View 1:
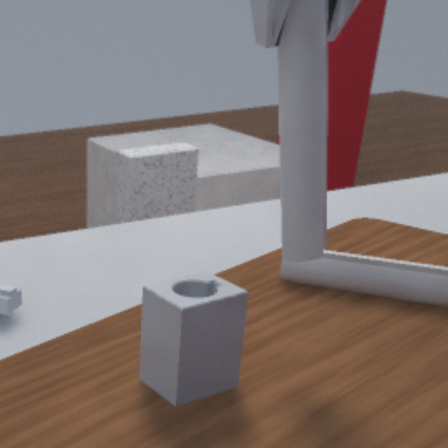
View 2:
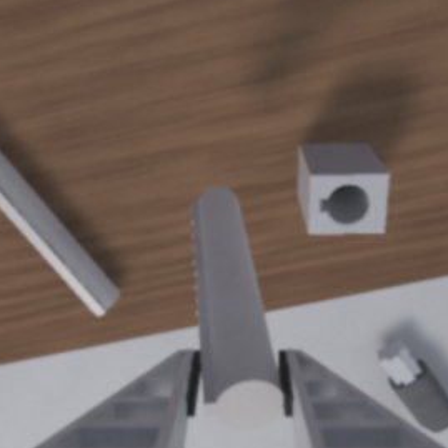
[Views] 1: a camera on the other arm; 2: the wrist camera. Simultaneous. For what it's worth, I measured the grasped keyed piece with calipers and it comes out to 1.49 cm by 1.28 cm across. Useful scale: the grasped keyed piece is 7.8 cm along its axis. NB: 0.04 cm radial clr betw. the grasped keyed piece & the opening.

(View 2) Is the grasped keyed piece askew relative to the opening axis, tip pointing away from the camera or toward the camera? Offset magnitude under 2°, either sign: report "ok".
Toward
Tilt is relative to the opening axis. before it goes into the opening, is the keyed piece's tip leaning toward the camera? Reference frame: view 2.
yes
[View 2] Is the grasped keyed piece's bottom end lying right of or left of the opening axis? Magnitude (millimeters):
Left, 40.3 mm
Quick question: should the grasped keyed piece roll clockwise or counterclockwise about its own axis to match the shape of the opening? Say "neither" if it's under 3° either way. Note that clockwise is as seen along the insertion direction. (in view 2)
neither
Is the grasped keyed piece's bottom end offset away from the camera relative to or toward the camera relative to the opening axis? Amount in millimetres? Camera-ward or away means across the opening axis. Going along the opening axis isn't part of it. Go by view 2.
Toward, 9.8 mm
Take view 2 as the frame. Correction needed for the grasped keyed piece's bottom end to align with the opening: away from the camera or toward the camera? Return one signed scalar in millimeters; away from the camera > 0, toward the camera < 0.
9.8
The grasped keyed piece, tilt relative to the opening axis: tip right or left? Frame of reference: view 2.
Left
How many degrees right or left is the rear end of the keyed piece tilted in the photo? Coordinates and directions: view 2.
5° right.
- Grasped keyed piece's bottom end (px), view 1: [302, 254]
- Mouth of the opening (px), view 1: [194, 288]
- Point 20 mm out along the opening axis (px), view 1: [199, 225]
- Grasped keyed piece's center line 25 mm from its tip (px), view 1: [301, 178]
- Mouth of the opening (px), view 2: [348, 204]
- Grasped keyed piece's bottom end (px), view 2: [218, 205]
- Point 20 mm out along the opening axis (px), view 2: [361, 232]
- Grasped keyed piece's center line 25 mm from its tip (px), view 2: [225, 248]
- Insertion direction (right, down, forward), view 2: [0.00, -0.37, 0.93]
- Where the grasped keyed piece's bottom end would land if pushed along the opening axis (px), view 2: [218, 201]
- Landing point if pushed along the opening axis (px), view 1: [301, 264]
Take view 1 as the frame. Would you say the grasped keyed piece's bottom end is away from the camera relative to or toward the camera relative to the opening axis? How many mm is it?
Away, 26.8 mm
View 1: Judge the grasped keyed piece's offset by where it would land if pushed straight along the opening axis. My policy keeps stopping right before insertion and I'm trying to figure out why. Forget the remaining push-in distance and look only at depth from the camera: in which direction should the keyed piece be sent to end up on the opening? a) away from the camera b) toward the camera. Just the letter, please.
b
